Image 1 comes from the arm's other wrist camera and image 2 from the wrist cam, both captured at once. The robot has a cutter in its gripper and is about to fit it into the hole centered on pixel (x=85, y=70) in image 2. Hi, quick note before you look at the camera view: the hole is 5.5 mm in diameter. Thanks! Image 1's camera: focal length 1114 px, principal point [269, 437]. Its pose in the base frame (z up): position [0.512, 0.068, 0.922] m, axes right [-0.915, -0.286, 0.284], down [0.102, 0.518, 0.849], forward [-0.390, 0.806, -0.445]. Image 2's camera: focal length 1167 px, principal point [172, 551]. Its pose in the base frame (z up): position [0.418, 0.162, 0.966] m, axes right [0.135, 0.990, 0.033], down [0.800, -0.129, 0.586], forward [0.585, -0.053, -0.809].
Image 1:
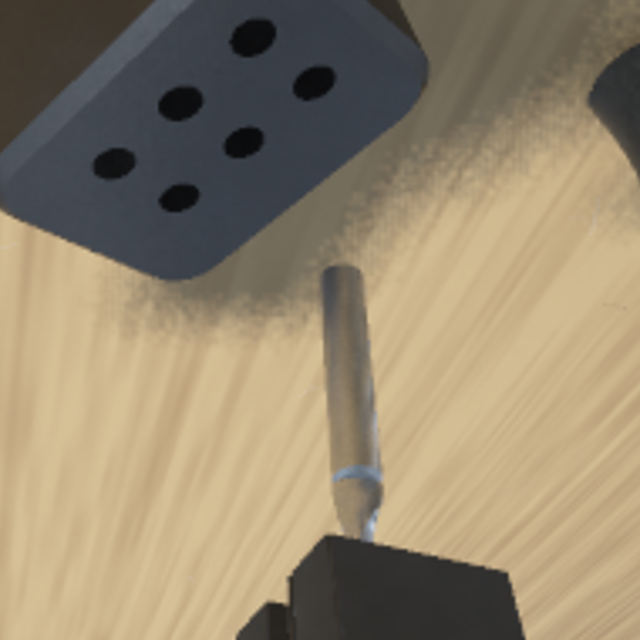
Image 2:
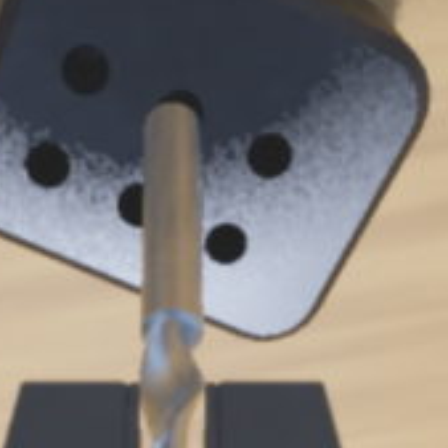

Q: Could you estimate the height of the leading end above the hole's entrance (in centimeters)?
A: 2.2
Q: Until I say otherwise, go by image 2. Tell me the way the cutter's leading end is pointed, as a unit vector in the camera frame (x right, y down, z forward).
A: [0.00, -0.81, 0.59]
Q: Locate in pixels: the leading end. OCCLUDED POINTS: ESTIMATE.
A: [172, 124]
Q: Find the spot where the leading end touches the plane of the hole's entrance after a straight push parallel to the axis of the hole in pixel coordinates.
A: [165, 66]
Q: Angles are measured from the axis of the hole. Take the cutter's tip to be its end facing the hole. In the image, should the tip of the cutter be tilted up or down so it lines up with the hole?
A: down
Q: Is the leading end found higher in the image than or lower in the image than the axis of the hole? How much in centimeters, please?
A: 0.0 cm
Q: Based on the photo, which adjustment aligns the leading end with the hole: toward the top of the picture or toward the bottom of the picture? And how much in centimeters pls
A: 0.0 cm
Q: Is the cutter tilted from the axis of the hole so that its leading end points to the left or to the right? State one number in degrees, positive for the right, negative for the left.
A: +2
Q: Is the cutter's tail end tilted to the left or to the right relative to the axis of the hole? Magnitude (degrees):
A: 2° left
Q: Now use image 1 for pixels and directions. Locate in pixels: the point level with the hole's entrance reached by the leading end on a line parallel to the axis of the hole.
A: [285, 137]
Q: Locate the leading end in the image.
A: [340, 276]
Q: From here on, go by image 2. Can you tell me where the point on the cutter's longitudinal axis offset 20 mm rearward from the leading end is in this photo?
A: [172, 260]
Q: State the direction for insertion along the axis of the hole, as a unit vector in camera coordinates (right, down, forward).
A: [-0.03, -0.59, 0.81]
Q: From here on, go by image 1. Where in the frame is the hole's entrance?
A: [314, 83]
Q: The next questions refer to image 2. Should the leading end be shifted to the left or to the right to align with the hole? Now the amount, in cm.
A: 0.9 cm left
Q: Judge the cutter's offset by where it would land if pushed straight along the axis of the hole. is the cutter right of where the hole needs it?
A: yes
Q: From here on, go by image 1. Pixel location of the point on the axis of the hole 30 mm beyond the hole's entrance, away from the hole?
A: [397, 279]
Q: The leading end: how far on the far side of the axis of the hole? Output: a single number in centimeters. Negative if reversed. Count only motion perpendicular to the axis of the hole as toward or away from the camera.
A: +0.7
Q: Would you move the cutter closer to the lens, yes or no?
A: Yes
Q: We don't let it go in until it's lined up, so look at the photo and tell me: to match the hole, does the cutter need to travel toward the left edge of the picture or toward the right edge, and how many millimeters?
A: Toward the right edge, 6 mm
